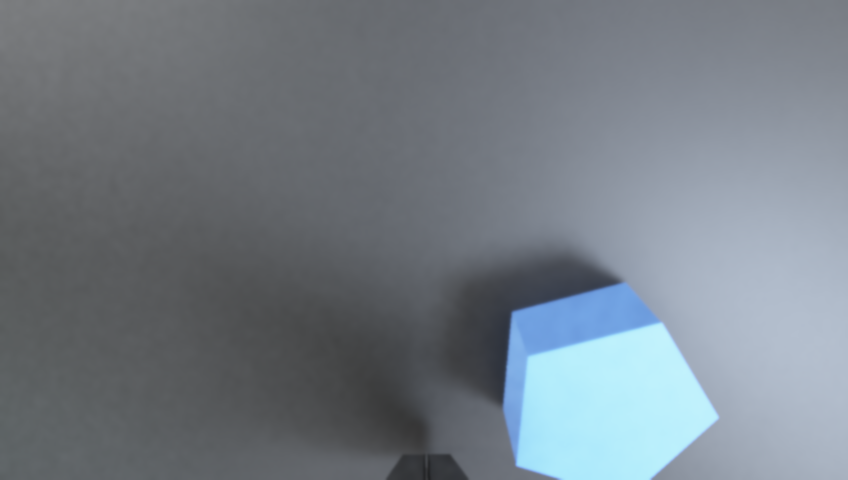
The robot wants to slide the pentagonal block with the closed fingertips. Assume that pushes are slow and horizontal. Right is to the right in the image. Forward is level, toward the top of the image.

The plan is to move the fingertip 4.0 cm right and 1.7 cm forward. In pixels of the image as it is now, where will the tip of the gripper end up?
(593, 407)

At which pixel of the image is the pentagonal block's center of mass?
(595, 387)

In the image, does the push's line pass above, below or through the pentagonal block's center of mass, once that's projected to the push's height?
Below it

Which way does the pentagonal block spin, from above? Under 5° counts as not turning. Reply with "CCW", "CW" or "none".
CCW
